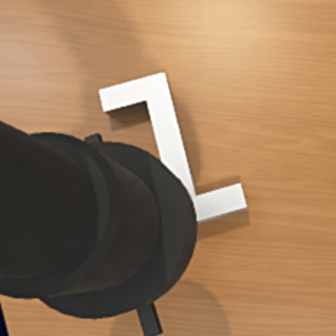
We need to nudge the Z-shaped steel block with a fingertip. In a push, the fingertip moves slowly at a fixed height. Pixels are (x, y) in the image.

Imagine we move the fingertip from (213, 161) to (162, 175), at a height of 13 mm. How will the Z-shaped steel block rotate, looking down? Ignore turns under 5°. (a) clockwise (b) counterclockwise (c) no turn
a

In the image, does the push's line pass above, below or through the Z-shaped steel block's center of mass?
Below it

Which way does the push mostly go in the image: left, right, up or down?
left
